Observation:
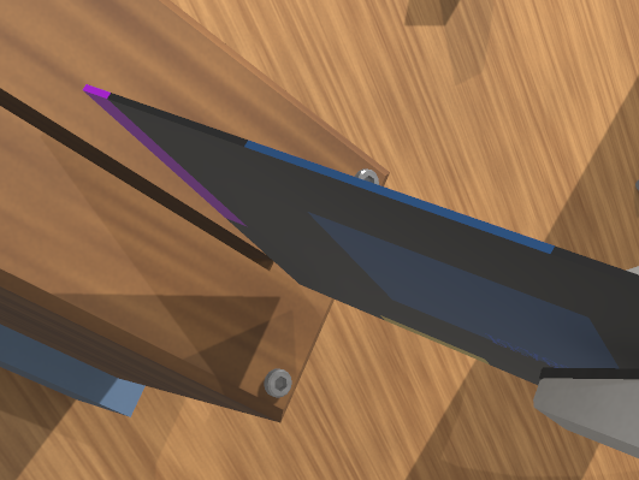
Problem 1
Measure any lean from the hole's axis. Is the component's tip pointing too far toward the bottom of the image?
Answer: No

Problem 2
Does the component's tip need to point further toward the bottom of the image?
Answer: Yes

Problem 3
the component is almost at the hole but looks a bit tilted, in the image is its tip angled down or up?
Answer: its tip is angled up.

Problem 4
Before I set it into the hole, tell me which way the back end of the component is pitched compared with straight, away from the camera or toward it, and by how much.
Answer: Away from the camera by 13°

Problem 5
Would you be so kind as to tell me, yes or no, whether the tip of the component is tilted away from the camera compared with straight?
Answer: No

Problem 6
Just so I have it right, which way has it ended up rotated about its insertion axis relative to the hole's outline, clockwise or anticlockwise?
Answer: Clockwise

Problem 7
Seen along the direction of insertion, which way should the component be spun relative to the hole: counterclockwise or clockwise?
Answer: It should be spun counterclockwise.

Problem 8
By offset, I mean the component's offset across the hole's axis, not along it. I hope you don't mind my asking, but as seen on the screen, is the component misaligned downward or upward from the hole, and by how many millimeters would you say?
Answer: Downward, 3.2 mm

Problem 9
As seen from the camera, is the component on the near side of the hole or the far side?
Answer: far

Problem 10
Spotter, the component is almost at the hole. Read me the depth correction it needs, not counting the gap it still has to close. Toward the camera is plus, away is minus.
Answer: +6.1 mm

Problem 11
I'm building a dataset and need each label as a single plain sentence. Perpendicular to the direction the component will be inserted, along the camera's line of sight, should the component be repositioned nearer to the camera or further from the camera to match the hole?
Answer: It should be repositioned nearer to the camera.
